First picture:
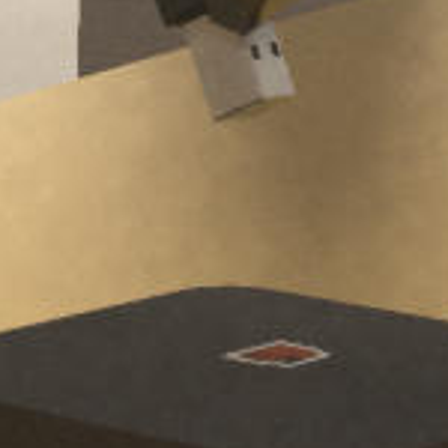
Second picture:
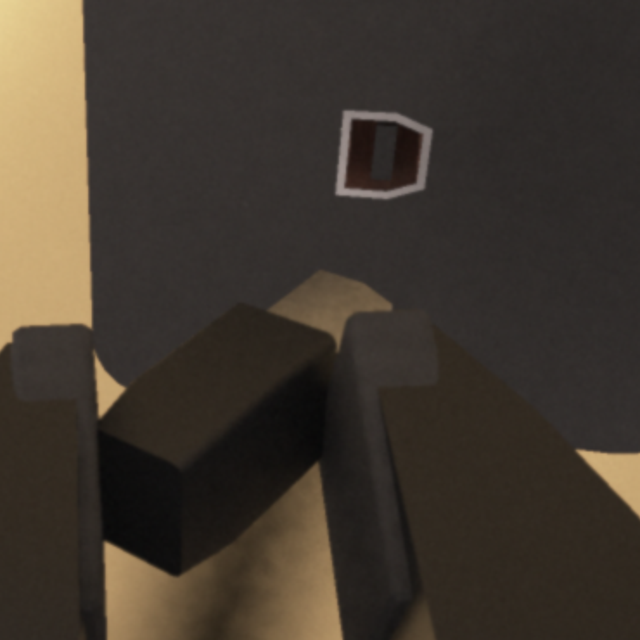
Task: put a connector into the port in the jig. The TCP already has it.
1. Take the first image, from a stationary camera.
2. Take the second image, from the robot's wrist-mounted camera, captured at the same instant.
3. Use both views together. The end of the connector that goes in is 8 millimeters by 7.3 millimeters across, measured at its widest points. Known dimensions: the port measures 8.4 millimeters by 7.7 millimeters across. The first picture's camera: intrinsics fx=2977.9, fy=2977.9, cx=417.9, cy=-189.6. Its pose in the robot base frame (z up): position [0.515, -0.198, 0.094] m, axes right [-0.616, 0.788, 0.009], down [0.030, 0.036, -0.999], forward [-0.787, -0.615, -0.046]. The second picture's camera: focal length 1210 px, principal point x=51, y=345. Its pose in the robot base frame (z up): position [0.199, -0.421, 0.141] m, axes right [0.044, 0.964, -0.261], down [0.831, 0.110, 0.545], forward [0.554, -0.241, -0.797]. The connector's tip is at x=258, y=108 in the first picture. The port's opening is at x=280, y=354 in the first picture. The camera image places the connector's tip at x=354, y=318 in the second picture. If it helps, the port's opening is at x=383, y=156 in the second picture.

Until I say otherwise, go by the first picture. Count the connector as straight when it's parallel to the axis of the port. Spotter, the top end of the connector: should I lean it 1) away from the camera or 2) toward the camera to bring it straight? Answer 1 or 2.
2
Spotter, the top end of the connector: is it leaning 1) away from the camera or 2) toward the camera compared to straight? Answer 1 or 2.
1
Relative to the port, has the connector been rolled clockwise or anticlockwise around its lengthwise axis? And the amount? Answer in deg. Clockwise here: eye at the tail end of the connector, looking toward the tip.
anticlockwise, 1 degree
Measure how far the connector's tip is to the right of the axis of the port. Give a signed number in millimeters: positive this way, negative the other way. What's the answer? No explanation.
-2.8
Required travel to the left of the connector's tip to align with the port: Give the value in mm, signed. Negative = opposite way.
-2.8
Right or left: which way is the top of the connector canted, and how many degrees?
Left, 18 degrees
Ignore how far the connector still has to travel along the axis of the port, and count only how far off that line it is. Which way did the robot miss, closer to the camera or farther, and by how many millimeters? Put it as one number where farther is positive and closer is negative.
-1.5 mm
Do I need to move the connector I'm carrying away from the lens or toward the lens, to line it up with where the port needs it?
I need to move it away from the lens.
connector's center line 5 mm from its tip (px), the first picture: x=244, y=67
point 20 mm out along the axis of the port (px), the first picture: x=282, y=183
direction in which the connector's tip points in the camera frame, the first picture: [0.32, 0.92, -0.23]
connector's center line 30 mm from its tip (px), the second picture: x=158, y=483
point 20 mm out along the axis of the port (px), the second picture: x=374, y=244
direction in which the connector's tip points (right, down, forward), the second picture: [0.65, -0.43, 0.62]
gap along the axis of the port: 28.9 mm
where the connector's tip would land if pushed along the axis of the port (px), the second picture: x=370, y=180
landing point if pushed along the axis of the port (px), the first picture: x=256, y=358
